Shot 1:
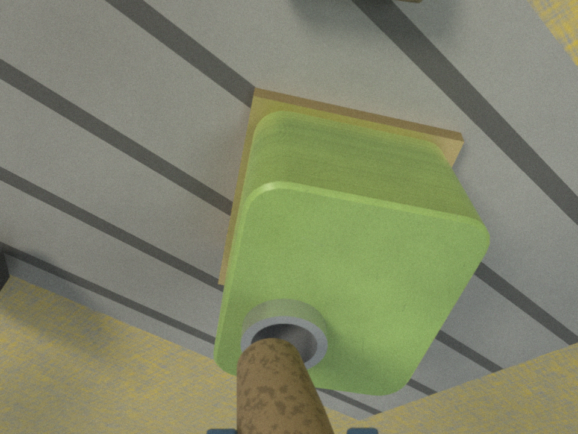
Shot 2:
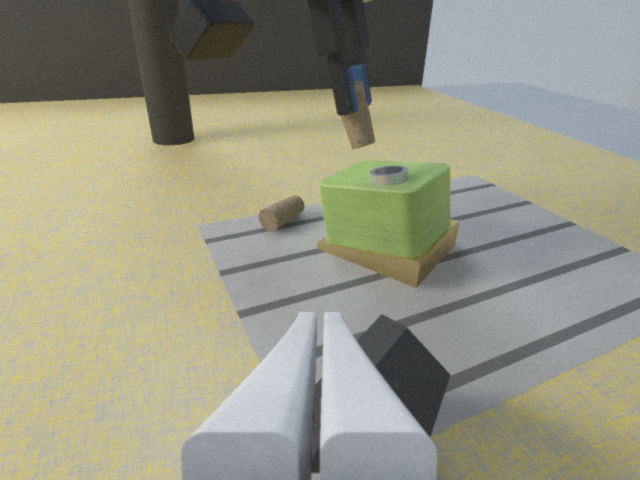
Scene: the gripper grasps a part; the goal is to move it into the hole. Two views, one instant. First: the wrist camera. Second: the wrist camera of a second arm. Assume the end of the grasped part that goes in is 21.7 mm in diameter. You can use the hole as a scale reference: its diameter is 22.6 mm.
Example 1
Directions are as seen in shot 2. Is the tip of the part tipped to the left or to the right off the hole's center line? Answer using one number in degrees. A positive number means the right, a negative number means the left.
11
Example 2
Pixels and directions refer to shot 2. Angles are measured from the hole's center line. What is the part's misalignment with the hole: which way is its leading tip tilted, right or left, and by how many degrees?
Right, 11 degrees
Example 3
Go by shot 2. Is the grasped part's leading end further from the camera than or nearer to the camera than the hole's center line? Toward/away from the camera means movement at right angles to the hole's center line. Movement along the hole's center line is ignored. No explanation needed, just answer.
Further
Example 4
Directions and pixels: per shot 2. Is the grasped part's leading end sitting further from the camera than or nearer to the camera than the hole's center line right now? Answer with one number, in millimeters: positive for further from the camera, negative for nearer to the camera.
1
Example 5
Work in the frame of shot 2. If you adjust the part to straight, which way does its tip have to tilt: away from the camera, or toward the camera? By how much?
Away from the camera, 15 degrees
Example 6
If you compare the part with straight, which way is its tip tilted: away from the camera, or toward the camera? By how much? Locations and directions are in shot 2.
Toward the camera, 15 degrees
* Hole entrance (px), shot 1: x=284, y=346
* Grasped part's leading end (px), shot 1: x=269, y=365
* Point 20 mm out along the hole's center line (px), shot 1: x=283, y=399
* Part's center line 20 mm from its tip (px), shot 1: x=280, y=418
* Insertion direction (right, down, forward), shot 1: [0.00, -0.57, 0.82]
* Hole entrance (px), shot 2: x=388, y=170
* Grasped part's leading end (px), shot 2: x=363, y=145
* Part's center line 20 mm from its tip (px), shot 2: x=356, y=119
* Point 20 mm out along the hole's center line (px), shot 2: x=386, y=144
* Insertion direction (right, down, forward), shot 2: [0.13, 0.91, 0.40]
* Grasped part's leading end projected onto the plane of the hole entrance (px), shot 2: x=366, y=172
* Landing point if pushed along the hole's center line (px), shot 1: x=271, y=311
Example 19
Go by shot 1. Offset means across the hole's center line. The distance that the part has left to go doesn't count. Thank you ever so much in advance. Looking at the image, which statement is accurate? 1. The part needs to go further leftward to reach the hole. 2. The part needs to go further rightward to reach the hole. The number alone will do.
2
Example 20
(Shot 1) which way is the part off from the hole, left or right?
left
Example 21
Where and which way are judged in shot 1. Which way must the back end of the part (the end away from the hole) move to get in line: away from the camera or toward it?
Away from the camera
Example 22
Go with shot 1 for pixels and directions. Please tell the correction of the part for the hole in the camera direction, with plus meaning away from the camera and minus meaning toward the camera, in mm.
+17 mm
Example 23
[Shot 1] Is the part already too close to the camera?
Yes
